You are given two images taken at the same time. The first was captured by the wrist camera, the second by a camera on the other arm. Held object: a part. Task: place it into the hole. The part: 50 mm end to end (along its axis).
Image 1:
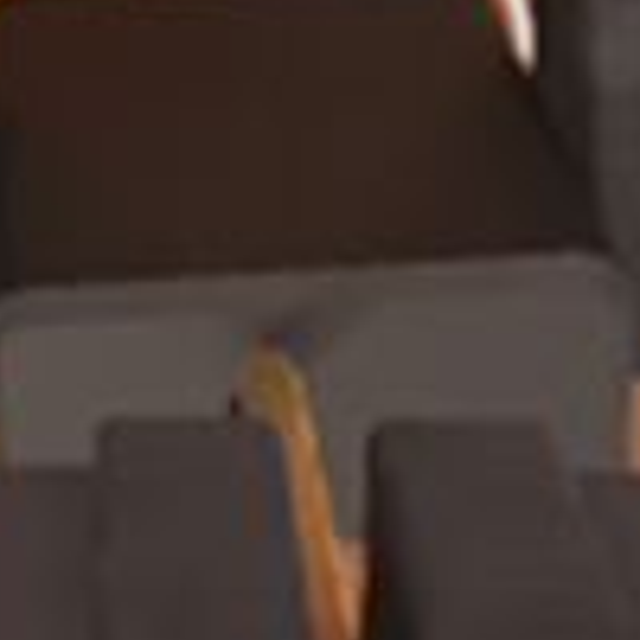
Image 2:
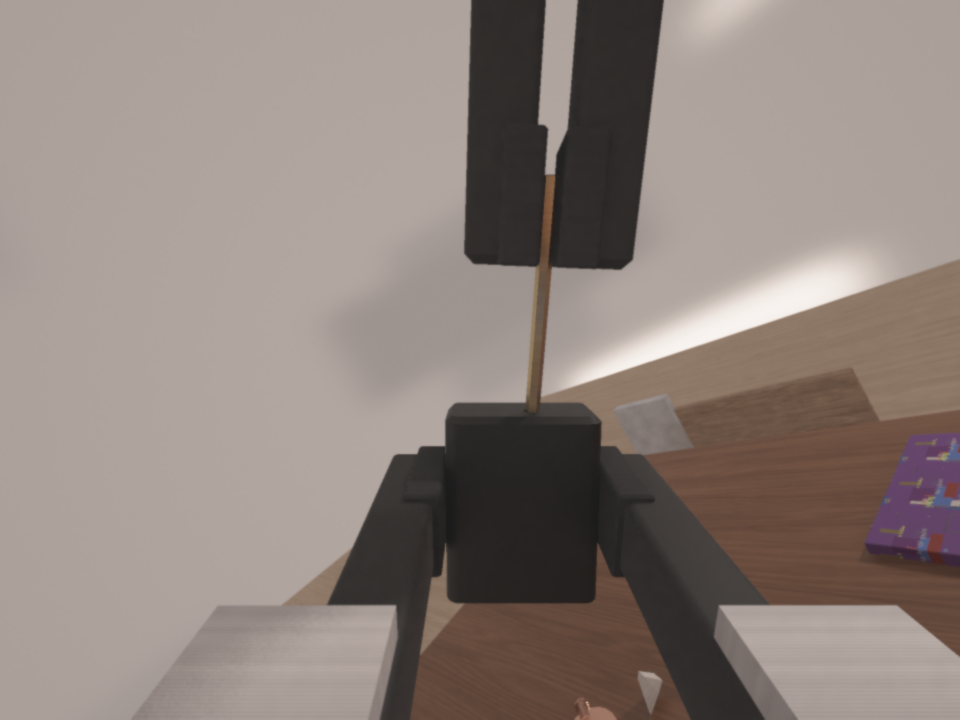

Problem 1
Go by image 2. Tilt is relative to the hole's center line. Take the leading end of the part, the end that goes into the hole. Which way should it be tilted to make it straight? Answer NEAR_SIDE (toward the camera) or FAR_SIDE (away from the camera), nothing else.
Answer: NEAR_SIDE

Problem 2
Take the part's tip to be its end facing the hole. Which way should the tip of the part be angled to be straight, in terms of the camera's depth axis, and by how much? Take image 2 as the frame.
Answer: Toward the camera, 11.3°

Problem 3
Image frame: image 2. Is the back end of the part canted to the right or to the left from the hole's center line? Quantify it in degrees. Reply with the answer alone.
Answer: right, 3.3 deg

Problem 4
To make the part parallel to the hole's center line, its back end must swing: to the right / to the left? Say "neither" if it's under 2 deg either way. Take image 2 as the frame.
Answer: left

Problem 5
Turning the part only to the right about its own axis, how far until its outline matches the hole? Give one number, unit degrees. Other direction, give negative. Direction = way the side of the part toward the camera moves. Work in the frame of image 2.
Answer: 9.7

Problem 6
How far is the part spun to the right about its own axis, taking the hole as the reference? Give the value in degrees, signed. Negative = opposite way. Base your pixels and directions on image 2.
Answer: -9.7

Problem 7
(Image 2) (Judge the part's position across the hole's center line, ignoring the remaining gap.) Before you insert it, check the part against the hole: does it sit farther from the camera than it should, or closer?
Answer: Closer

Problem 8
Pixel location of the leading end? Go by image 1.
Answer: (266, 373)

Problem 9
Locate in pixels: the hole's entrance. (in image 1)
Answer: (266, 404)

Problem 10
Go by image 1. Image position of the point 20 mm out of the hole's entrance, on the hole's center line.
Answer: (310, 630)

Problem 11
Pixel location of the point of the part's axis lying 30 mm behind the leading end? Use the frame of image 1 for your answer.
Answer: (312, 608)

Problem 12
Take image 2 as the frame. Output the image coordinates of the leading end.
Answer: (532, 410)

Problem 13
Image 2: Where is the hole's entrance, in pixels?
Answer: (531, 410)

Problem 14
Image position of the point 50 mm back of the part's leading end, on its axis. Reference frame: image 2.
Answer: (550, 176)

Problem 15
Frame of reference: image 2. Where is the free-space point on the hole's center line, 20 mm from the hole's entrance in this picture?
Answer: (532, 326)

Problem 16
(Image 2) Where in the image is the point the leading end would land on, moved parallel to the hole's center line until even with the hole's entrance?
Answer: (532, 412)

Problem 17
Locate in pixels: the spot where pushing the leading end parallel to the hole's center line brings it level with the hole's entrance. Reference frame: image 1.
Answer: (265, 368)
